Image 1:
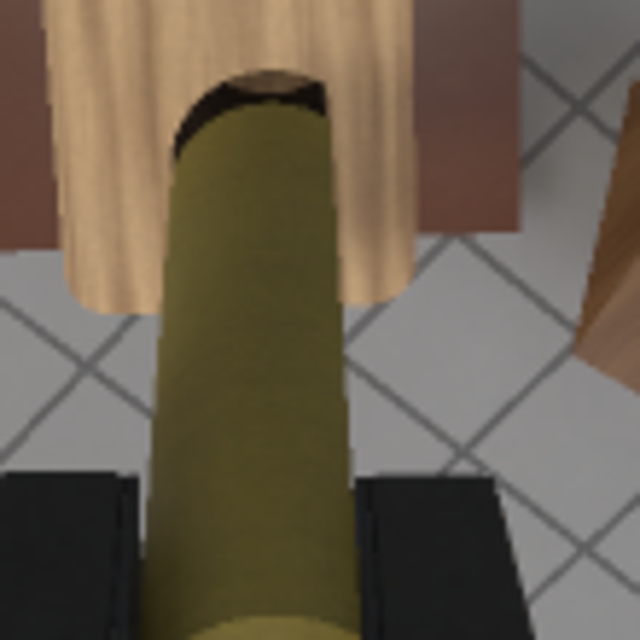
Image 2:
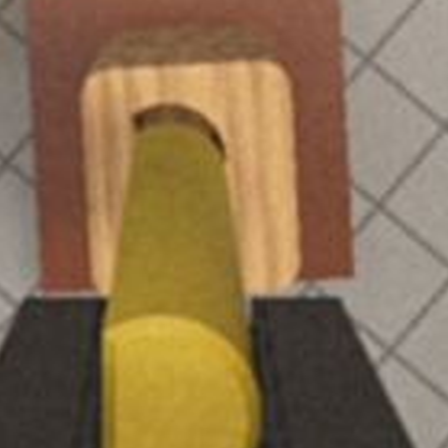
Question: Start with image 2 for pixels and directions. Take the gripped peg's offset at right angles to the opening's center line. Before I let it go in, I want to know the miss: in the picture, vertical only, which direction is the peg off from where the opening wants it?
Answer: Down

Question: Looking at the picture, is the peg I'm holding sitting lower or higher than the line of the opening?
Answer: lower

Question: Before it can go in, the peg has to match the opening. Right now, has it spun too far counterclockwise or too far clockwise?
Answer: clockwise

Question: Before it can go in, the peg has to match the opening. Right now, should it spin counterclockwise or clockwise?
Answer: counterclockwise
